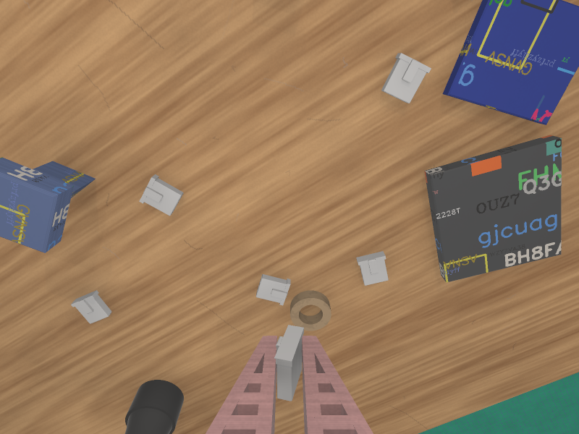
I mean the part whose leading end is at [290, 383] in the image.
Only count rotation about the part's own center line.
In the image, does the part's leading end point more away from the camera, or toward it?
Away
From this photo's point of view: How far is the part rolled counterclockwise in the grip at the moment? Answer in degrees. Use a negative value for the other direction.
-15
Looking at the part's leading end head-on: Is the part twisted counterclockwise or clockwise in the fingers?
Counterclockwise
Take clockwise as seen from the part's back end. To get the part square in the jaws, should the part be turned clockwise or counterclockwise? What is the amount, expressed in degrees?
Counterclockwise, 15°
